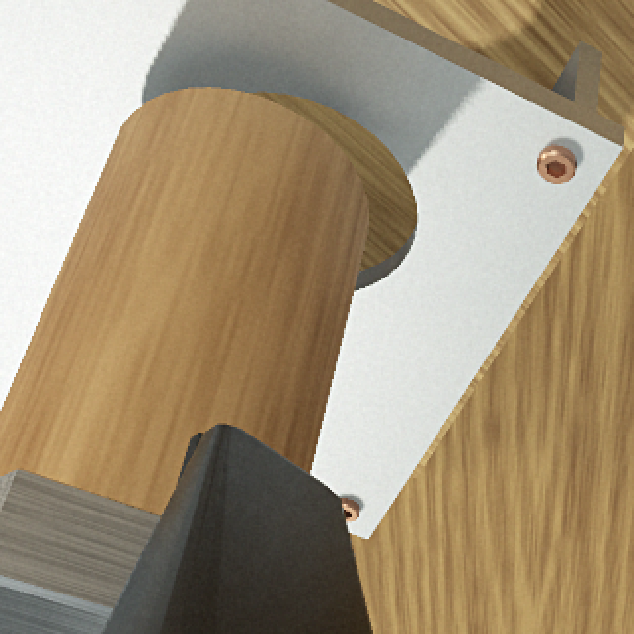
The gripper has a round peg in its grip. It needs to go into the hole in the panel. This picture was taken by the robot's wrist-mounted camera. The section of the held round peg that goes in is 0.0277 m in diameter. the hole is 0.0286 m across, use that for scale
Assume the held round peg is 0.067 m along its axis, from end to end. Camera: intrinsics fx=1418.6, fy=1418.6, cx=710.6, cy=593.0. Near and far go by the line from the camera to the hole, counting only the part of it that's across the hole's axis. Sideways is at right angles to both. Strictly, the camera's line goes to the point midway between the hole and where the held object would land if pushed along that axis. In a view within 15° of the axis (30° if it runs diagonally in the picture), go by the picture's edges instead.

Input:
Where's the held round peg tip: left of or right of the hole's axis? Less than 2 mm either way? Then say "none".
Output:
Left
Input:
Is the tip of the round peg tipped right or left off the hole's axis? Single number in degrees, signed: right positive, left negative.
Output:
0
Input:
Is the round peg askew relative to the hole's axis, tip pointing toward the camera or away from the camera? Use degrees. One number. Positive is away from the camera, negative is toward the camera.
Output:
-1
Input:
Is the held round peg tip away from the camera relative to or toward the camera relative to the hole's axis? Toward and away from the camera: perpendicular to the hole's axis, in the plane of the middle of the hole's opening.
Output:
Toward
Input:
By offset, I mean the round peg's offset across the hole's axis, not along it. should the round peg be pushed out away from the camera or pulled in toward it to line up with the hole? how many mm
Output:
pushed out away from the camera, 2.2 mm
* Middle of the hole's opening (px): [292, 201]
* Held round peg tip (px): [242, 196]
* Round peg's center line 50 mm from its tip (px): [127, 553]
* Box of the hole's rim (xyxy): [163, 93, 417, 295]
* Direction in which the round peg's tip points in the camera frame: [0.01, -0.81, 0.59]
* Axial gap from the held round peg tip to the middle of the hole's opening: 4.7 mm
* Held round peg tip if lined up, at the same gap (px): [284, 227]
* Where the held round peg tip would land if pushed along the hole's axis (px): [251, 170]
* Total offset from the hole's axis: 5.6 mm
